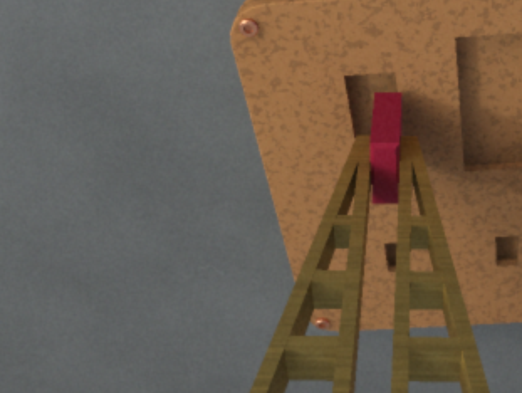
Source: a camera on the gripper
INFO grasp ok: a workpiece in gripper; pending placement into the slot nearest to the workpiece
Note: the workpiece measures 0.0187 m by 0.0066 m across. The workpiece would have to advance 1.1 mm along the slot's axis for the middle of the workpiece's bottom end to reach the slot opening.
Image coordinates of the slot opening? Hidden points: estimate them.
(375, 114)
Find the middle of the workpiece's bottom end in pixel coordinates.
(388, 120)
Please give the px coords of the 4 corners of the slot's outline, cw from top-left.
(343, 75), (395, 72), (404, 150), (357, 153)
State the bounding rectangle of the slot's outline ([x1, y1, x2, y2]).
[343, 72, 404, 153]
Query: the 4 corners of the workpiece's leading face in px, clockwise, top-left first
(378, 92), (398, 93), (398, 146), (379, 146)
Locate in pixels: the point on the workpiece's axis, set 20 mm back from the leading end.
(385, 174)
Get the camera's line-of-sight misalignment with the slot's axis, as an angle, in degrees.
38°
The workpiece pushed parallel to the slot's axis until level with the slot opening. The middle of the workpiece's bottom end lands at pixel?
(389, 117)
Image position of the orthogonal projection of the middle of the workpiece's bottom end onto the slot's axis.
(375, 117)
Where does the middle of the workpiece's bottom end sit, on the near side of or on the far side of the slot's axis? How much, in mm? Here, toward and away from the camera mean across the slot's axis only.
Far side, 0.8 mm
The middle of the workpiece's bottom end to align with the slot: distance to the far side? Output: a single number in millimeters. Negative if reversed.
-0.8
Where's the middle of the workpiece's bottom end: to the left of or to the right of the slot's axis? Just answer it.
Right
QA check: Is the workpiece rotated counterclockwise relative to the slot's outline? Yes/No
No
